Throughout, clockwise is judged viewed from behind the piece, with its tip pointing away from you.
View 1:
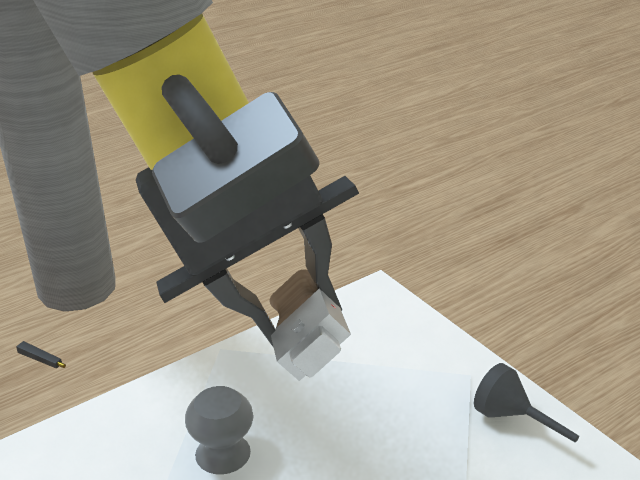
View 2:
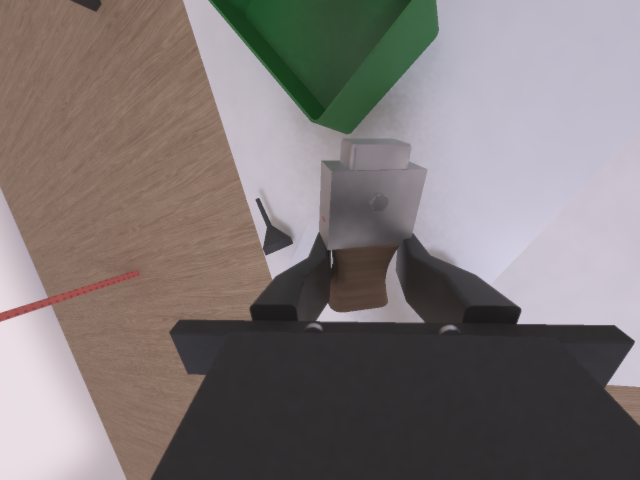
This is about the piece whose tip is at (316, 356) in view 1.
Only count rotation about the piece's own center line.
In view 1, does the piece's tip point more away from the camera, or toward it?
toward

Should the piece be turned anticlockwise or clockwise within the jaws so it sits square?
anticlockwise
